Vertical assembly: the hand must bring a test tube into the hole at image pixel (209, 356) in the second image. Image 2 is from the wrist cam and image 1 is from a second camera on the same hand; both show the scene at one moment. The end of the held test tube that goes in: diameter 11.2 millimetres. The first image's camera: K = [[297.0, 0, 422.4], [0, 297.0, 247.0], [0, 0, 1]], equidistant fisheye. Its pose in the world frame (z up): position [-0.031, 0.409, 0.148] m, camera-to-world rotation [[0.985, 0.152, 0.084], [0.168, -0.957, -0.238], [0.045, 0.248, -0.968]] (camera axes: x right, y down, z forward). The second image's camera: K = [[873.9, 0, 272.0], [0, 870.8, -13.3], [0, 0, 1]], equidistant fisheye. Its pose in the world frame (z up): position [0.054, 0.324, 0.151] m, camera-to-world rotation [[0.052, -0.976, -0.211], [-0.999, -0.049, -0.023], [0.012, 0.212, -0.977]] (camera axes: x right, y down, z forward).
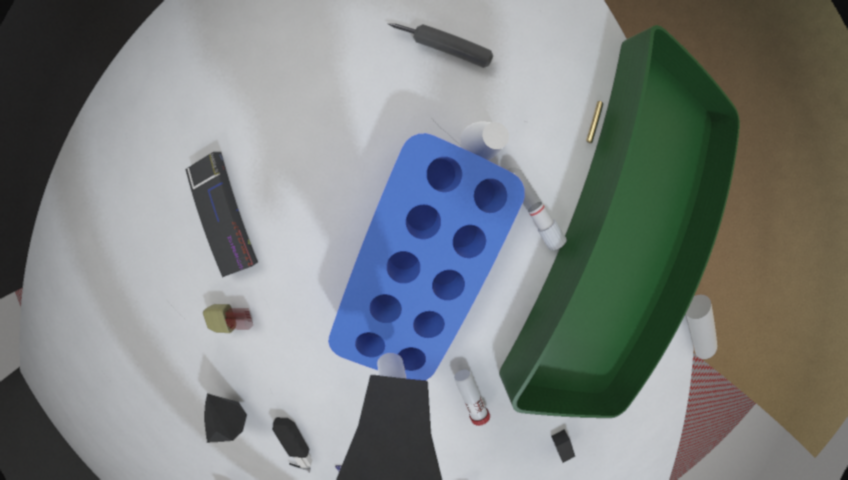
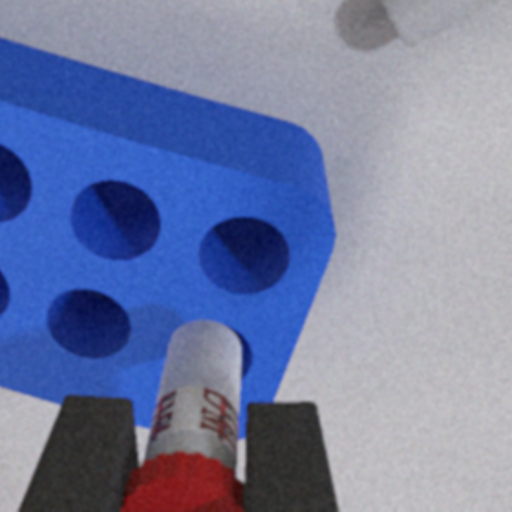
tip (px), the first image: (389, 361)
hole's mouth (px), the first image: (370, 345)
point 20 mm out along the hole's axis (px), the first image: (364, 370)
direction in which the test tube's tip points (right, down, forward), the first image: [-0.19, -0.26, 0.95]
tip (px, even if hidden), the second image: (205, 349)
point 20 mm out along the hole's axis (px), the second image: (203, 432)
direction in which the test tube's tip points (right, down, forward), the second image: [-0.01, -0.06, 1.00]
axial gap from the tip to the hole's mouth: 11.6 mm
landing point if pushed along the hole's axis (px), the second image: (209, 308)
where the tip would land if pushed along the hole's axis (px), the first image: (391, 347)
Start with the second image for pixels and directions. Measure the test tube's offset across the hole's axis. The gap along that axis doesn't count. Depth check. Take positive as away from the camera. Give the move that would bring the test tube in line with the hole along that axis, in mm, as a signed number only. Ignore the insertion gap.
+10.1
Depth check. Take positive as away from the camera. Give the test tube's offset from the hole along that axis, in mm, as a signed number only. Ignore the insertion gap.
-10.1
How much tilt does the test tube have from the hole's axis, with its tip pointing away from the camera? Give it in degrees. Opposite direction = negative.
9
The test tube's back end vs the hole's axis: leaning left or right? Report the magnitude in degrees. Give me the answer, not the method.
1° left
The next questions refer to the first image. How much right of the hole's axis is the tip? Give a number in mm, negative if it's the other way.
10.1
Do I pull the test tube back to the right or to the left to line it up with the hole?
left
